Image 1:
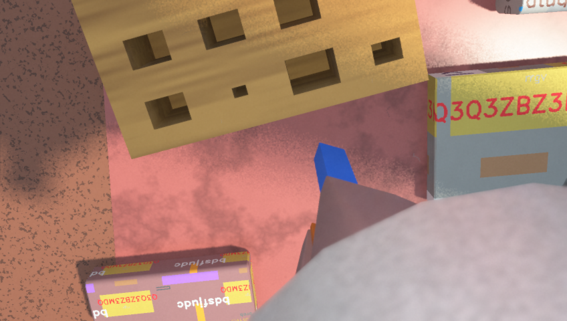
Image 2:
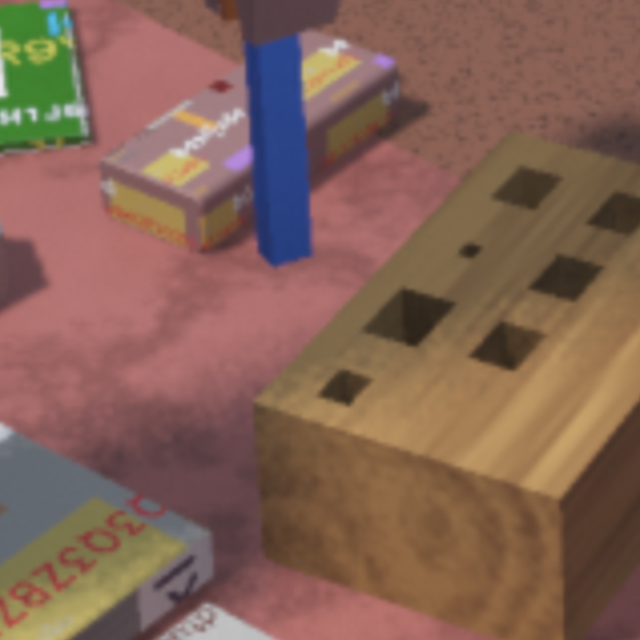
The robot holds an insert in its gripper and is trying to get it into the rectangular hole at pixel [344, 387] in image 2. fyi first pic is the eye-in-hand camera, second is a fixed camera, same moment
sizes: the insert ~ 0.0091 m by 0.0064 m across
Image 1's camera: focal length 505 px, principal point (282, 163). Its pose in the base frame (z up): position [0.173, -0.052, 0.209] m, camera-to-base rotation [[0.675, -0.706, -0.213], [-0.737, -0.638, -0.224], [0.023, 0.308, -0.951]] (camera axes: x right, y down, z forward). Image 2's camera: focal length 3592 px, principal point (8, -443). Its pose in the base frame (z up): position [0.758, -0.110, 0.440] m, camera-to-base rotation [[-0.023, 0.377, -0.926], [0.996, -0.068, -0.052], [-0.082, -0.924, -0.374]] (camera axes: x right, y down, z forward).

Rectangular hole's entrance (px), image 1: (387, 51)
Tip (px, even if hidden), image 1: (328, 153)
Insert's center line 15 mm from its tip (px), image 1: (333, 168)
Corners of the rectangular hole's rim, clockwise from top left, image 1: (370, 44), (399, 37), (403, 58), (375, 65)
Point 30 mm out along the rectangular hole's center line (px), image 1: (410, 62)
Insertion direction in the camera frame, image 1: [-0.02, -0.31, 0.95]
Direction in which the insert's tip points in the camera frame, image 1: [0.00, -0.33, 0.95]
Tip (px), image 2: (285, 255)
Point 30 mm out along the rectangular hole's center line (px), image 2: (337, 251)
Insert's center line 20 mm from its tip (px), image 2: (279, 167)
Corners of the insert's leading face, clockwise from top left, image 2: (260, 255), (296, 243), (310, 256), (273, 268)
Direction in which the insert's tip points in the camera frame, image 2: [0.08, 0.93, 0.35]
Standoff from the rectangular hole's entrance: 4.6 mm
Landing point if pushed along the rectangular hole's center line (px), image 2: (286, 275)
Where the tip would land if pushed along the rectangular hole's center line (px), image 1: (327, 150)
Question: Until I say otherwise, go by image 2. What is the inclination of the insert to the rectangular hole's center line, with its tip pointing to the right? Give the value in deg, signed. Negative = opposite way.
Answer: 0
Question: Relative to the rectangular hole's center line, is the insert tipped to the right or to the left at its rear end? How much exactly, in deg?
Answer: 0°
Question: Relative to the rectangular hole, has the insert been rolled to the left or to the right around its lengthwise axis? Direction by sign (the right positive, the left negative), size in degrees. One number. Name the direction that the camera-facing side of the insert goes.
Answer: -31
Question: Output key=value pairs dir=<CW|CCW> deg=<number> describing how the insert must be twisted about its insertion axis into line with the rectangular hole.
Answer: dir=CCW deg=31
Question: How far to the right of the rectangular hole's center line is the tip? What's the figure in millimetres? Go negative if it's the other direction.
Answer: -9.9
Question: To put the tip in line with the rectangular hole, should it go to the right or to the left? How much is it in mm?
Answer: 9.9 mm right
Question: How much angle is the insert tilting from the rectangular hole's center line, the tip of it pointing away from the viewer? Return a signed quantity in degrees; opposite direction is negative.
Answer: -2
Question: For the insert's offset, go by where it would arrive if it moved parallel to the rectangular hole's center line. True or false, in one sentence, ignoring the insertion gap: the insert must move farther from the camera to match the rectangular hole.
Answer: False, it must not move farther from the camera.
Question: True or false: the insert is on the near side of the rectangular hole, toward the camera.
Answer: False
